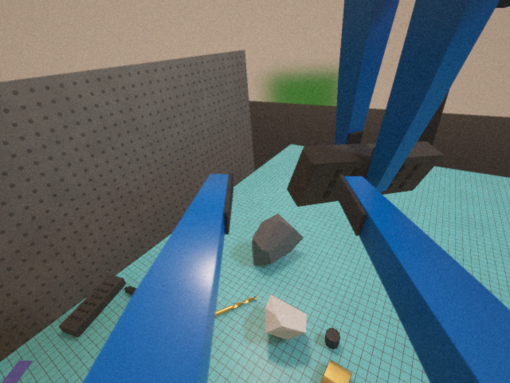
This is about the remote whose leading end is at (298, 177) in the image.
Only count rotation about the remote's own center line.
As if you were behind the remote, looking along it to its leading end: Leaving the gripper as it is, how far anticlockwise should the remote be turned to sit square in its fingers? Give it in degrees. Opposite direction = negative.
-10

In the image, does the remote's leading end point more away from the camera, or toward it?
Toward

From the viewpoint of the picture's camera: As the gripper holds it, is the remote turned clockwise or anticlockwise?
Clockwise

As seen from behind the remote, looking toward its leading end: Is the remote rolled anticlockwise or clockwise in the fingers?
Anticlockwise

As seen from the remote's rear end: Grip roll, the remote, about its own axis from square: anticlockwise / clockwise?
Anticlockwise
